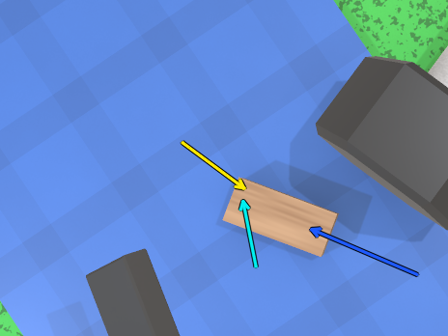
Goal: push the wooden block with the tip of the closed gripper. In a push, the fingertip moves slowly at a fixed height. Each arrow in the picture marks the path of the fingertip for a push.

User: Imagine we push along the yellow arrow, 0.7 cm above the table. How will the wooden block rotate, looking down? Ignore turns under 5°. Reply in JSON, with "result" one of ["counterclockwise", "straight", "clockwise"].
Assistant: {"result": "straight"}
